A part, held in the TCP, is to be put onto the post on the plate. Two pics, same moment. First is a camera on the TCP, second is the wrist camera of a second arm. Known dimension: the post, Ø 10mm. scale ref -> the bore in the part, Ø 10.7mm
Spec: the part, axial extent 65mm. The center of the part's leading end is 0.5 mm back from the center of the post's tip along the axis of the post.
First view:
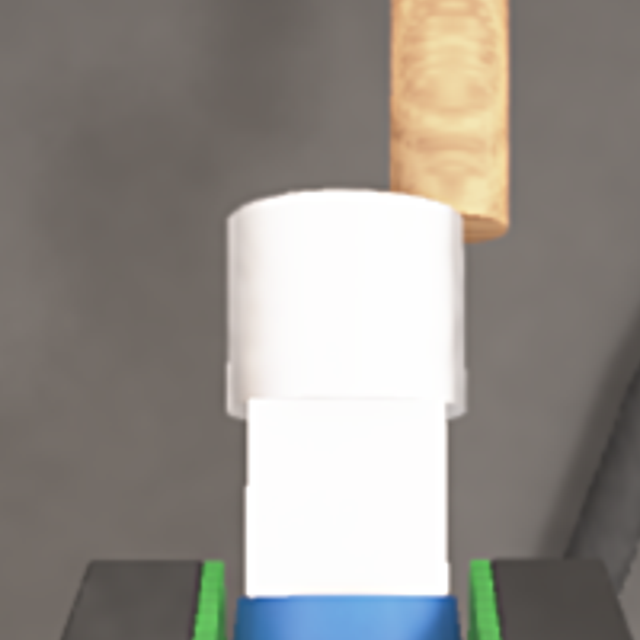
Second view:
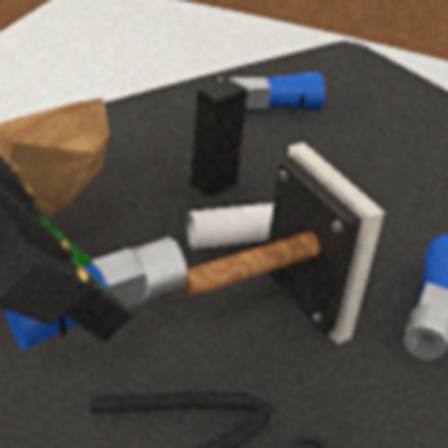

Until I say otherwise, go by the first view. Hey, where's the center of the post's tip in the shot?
[448, 228]
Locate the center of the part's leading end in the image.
[346, 219]
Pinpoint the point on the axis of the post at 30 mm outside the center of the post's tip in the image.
[446, 586]
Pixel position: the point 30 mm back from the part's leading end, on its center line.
[347, 587]
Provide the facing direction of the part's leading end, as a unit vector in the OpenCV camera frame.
[-0.01, -0.99, 0.16]
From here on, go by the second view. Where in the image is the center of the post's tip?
[186, 283]
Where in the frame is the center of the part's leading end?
[175, 261]
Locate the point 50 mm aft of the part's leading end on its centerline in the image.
[52, 303]
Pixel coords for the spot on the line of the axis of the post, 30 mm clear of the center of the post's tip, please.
[113, 306]
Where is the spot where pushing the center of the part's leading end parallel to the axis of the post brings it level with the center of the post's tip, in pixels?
[176, 261]
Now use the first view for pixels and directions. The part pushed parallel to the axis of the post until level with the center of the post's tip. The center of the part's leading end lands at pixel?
[346, 212]
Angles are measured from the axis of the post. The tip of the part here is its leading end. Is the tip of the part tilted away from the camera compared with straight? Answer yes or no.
no
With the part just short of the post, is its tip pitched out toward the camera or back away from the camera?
Out toward the camera
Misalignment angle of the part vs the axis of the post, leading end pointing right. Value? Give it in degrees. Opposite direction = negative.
-1.1
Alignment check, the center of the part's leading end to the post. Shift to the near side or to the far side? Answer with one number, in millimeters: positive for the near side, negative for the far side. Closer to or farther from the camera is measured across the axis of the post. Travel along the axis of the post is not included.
-4.6
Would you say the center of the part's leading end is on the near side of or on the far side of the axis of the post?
near side
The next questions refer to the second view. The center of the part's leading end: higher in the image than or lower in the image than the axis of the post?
higher
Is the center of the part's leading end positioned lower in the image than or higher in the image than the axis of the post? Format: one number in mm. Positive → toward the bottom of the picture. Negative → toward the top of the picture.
-9.2
